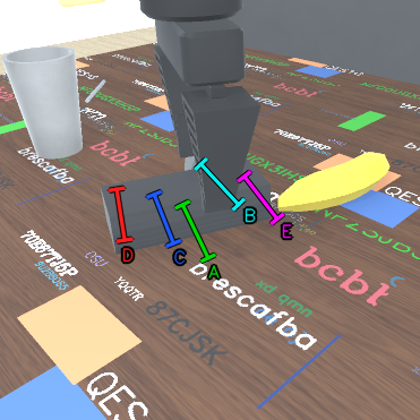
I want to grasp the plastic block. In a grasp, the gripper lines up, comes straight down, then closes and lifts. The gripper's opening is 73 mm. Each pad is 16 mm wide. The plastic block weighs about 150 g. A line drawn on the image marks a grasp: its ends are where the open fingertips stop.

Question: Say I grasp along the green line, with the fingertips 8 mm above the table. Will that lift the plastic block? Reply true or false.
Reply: false
